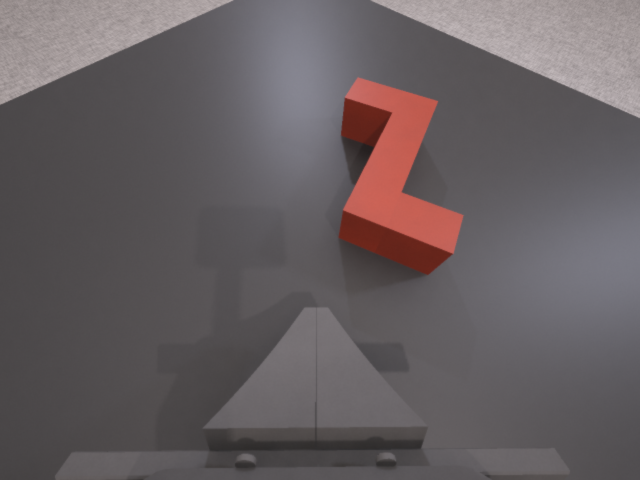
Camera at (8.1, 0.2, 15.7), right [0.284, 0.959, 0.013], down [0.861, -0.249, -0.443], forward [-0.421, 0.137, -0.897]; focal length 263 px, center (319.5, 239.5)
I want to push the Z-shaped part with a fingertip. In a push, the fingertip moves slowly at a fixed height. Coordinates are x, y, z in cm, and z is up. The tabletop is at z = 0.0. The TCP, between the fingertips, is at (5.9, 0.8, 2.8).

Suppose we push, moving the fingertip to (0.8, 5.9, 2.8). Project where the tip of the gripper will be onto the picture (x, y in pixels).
(375, 205)

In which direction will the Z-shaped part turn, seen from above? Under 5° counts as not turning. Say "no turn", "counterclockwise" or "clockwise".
no turn

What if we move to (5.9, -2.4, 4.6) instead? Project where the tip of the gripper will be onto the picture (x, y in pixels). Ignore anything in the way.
(238, 330)

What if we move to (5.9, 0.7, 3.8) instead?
(314, 311)

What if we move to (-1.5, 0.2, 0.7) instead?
(276, 215)

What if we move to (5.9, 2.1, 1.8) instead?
(339, 312)

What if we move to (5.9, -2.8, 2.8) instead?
(240, 338)

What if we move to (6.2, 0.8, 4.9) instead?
(318, 314)

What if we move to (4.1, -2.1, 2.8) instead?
(248, 298)
